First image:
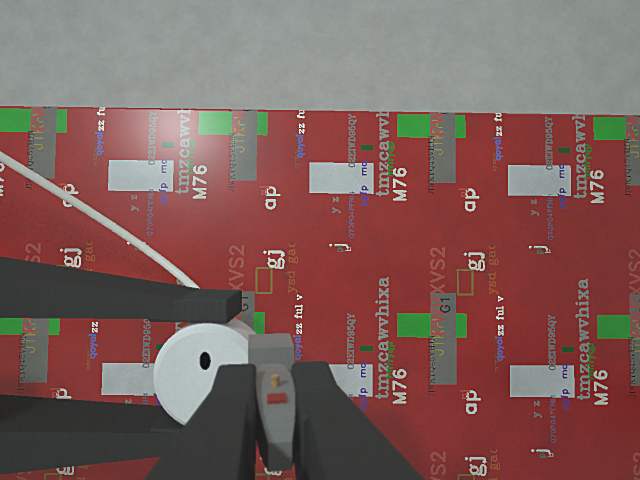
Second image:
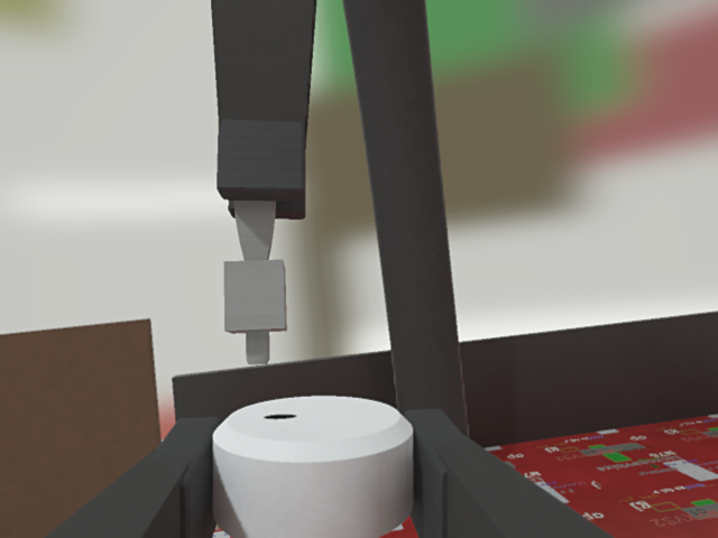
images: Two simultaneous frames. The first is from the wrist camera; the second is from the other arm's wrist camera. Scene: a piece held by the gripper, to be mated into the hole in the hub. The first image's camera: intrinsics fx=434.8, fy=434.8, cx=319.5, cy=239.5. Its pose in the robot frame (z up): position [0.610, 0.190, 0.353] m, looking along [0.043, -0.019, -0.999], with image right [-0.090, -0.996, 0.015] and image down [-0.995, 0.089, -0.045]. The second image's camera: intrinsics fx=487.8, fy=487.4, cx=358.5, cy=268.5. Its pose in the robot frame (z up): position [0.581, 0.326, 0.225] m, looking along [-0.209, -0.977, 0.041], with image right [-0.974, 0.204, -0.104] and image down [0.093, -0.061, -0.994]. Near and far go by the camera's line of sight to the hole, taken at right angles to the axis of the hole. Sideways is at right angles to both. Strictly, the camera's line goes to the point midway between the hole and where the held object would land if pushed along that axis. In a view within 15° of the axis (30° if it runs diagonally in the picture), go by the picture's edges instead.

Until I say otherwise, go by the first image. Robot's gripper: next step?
Swing the piece's tail end 6.2° left and 5.8° away from the camera, pivoting on its tip. Shift the piece 16.0 mm left and 16.9 mm away from the camera. Then push it straight in.
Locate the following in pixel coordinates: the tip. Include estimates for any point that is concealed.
(268, 349)
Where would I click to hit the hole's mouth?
(205, 360)
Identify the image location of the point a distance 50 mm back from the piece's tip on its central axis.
(275, 411)
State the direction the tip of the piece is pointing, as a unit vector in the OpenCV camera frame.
[-0.15, -0.02, 0.99]
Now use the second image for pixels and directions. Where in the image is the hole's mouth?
(280, 416)
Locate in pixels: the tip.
(258, 364)
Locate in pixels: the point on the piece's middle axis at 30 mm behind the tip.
(255, 241)
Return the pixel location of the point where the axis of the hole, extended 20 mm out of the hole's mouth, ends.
(280, 312)
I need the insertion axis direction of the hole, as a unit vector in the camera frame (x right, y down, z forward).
[0.01, 1.00, -0.04]
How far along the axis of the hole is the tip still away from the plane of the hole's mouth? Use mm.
6.7 mm
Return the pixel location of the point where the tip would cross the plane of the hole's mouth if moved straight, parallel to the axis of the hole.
(258, 393)
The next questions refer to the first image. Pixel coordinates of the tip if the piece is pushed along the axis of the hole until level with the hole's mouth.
(270, 343)
